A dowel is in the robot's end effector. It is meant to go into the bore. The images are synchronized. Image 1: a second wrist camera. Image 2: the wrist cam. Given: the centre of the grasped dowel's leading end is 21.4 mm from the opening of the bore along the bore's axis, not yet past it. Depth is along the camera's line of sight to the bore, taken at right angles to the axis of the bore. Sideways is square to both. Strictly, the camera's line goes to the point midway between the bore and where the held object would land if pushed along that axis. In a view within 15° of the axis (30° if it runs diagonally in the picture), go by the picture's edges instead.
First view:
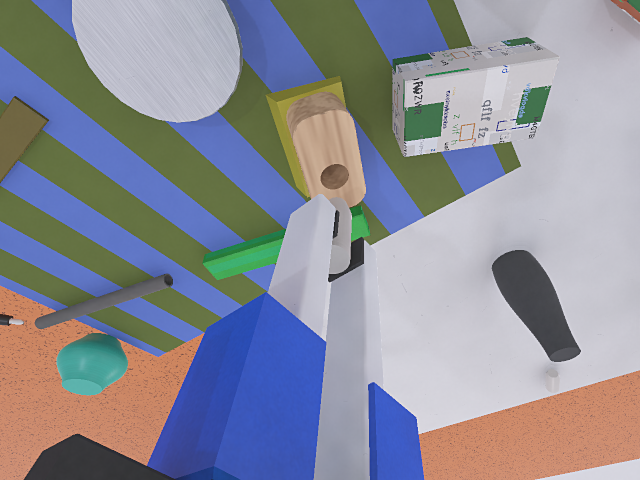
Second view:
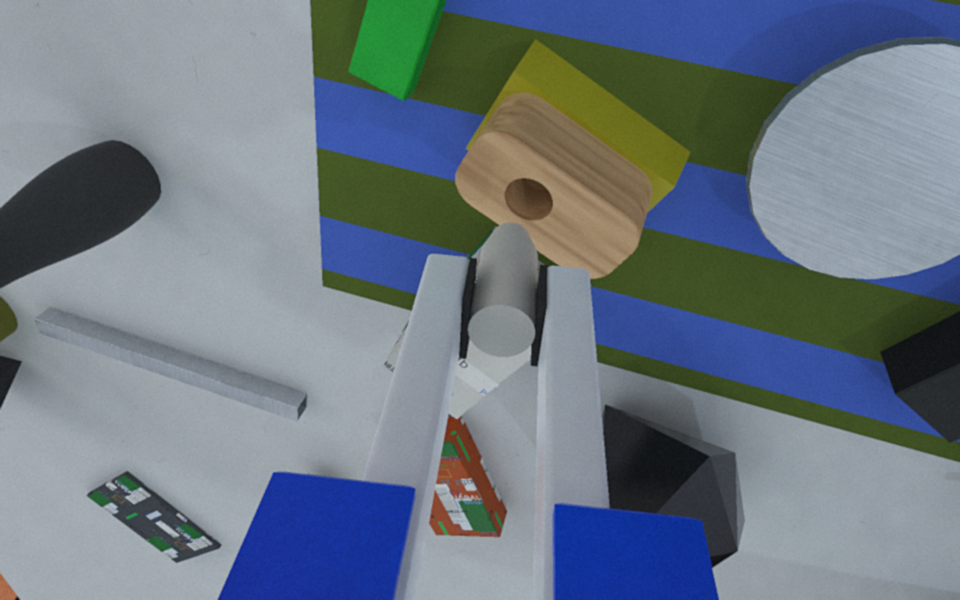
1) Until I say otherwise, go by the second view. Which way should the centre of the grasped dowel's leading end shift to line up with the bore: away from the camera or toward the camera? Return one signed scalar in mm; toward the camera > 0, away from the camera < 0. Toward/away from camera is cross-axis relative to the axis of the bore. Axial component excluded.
-4.3
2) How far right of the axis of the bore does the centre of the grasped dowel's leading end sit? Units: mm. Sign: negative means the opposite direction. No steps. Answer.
0.5
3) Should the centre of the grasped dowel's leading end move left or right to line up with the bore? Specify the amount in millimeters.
Left, 0.5 mm
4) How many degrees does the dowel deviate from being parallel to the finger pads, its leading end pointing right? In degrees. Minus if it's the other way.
0.0
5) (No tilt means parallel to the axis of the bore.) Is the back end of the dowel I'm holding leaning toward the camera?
Yes.
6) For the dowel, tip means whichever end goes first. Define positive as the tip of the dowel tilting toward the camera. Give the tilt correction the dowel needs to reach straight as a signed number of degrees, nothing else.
13.7
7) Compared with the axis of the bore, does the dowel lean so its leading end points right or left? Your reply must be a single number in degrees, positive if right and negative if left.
-10.7
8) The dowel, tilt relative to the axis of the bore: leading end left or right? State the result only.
Left
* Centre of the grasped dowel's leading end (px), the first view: [336, 206]
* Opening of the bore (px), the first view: [334, 177]
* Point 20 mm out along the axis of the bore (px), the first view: [345, 201]
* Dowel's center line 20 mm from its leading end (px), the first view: [333, 234]
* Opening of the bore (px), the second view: [528, 199]
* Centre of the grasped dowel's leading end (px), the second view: [510, 239]
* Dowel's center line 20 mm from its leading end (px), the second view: [505, 287]
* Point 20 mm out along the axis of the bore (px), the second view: [504, 246]
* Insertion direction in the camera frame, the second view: [0.34, -0.67, 0.66]
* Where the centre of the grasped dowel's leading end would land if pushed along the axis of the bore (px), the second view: [536, 189]
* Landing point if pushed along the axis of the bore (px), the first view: [325, 180]
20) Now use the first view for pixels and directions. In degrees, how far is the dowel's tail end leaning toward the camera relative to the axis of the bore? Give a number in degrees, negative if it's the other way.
10.5
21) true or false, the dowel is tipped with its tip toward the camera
false
